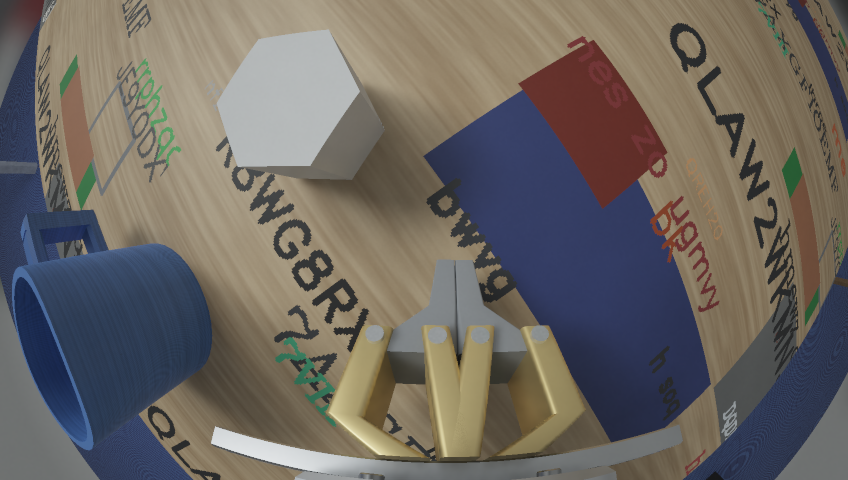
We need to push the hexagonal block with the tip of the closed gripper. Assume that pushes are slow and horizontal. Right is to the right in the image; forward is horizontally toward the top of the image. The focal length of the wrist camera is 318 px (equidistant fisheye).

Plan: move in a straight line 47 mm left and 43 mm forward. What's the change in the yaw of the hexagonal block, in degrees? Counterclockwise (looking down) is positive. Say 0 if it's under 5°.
-24
